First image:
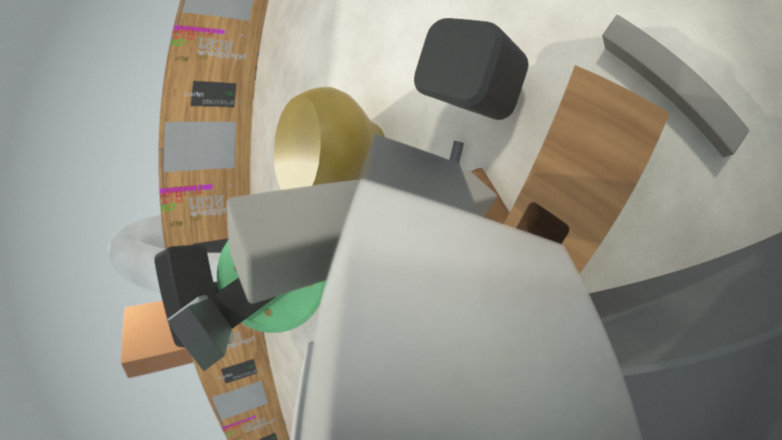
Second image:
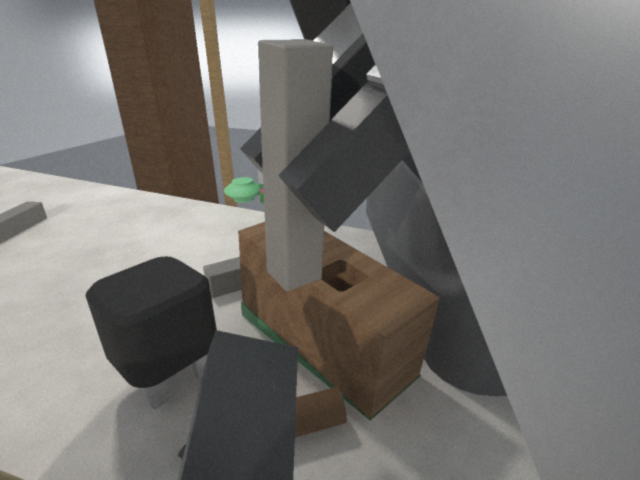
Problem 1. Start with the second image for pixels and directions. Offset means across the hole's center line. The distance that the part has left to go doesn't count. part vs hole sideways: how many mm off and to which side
18.9 mm, left
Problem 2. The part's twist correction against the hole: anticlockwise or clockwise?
The twist correction is anticlockwise.
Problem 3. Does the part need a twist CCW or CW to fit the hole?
It needs an 8.4° twist CCW.
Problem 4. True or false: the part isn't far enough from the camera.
True
